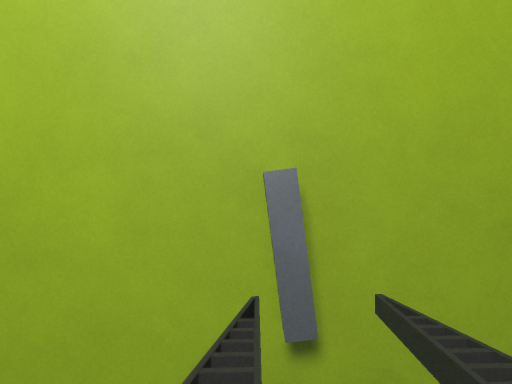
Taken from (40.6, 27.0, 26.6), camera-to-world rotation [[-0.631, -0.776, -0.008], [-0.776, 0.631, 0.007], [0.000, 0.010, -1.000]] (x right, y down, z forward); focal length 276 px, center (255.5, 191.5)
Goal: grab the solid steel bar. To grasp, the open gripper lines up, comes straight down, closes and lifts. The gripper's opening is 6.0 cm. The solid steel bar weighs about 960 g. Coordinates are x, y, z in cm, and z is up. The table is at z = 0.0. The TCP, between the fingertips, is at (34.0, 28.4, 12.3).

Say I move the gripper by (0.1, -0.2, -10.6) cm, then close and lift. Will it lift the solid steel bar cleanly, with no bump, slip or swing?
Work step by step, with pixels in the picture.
Open fingertips: (258, 253) and (324, 252)
Their height above the table: 1.6 cm
Way in: clear.
The fingers overlap it by 1.3 cm from their tips.
Width at the pads: 2.9 cm
Once gripped, the pads press on it about 5° from head-on.
Weight: about 960 g
Center of mass: (289, 251), 0.1 cm horizontally from the middle of where it's gripped
The pads can hold that.
Answer: Yes.

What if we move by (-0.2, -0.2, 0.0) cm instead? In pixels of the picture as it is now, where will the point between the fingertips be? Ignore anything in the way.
(322, 306)

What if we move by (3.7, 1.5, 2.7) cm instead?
(247, 284)

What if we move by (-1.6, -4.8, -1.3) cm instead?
(395, 263)

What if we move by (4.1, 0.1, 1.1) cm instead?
(265, 249)
